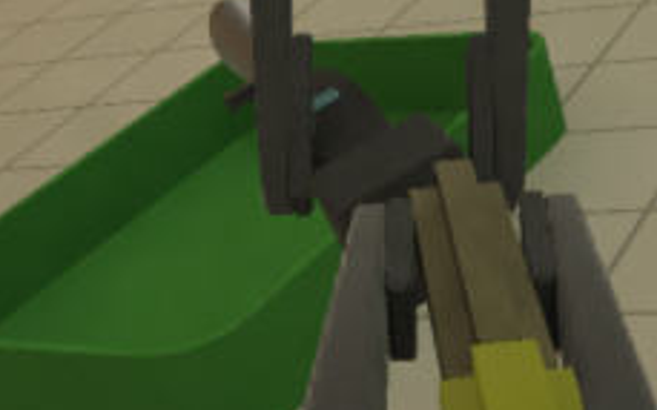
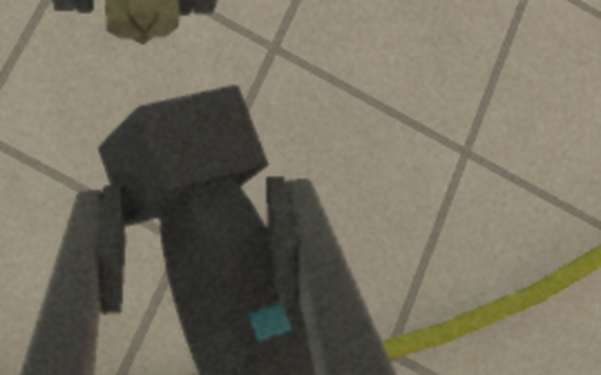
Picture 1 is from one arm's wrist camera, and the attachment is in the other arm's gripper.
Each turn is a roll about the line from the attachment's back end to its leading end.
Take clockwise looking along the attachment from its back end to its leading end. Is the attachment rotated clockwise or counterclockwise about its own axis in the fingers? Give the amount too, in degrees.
Clockwise, 25°

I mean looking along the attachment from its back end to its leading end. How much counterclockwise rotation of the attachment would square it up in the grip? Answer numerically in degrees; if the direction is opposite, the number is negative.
+25

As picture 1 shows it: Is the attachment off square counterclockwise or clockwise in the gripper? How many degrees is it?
Counterclockwise, 25°
